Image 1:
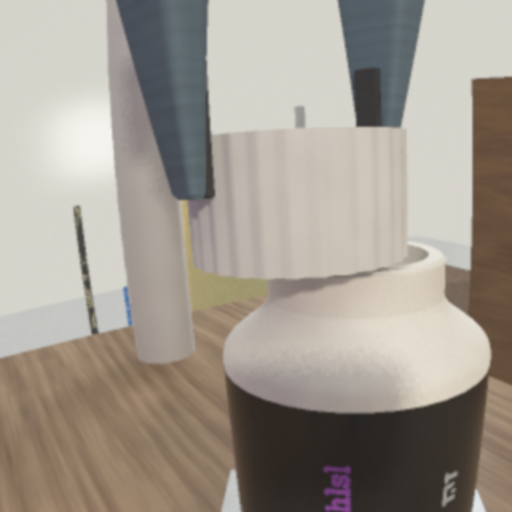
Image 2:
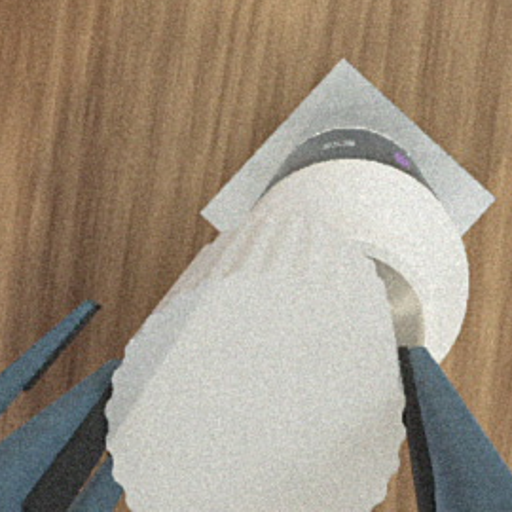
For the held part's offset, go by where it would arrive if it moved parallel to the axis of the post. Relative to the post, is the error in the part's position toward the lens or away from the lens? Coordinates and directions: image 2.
Toward the lens

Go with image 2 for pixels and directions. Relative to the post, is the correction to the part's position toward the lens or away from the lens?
Away from the lens

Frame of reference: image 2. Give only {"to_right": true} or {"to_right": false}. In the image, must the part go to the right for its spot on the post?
{"to_right": true}
